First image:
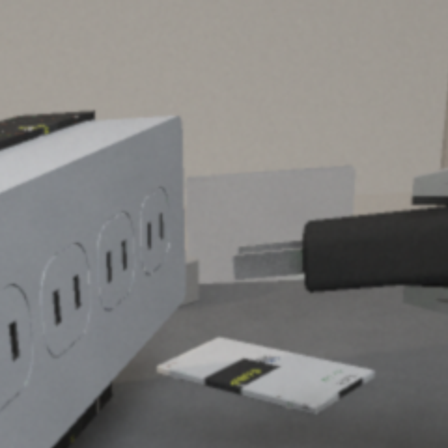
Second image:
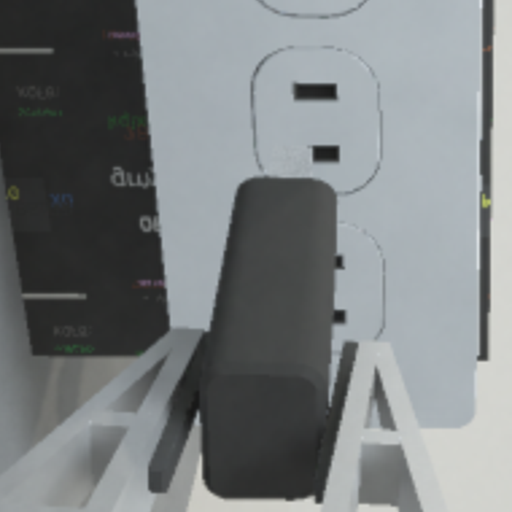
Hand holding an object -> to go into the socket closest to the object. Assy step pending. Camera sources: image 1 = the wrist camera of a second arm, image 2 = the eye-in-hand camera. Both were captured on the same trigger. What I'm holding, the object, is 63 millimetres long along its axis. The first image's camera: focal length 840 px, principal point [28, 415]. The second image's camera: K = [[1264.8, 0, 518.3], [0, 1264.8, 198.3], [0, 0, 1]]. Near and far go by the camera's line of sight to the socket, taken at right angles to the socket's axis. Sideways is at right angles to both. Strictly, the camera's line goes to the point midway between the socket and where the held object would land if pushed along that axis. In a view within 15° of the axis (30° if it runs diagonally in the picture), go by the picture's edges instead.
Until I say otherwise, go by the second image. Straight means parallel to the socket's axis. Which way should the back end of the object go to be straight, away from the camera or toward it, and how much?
Toward the camera, 5 degrees.

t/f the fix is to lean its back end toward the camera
true

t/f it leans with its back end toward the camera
false

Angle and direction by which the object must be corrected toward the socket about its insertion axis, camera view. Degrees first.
4° counterclockwise

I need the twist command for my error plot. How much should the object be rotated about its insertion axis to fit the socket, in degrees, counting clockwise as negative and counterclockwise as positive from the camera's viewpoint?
4°

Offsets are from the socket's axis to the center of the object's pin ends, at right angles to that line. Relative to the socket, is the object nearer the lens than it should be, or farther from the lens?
Nearer

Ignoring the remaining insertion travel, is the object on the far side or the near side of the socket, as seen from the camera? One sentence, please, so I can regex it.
It is on the near side.

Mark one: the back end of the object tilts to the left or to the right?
right

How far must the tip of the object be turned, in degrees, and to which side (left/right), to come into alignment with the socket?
7 degrees, right
